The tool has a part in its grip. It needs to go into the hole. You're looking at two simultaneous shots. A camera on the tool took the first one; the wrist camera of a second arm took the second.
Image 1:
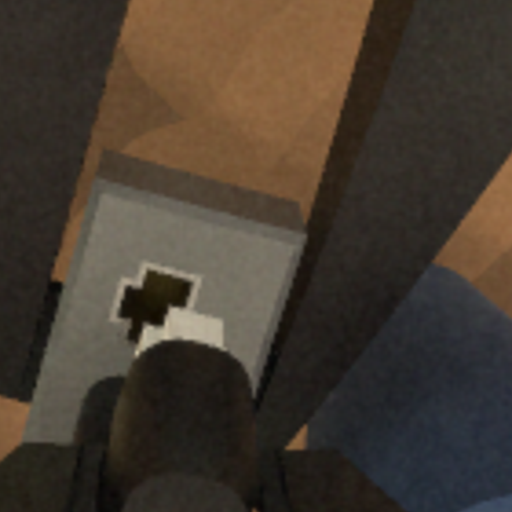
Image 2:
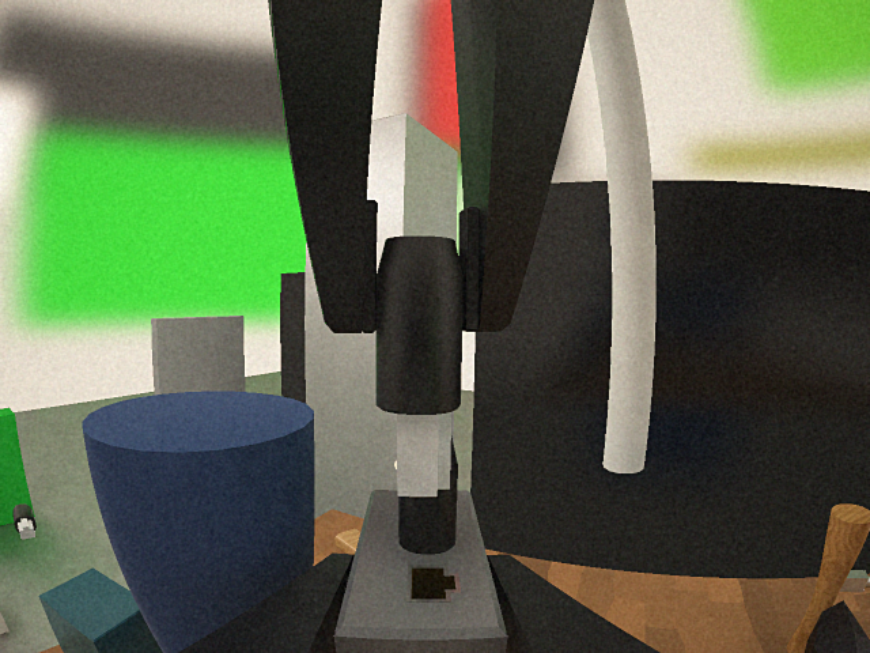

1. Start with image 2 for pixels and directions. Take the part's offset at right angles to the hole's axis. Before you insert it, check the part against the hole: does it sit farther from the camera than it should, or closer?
Closer

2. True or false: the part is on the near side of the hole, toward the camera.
True

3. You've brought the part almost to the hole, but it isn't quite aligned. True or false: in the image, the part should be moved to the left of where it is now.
False

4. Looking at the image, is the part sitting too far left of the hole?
Yes

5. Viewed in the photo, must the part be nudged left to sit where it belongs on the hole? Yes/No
No
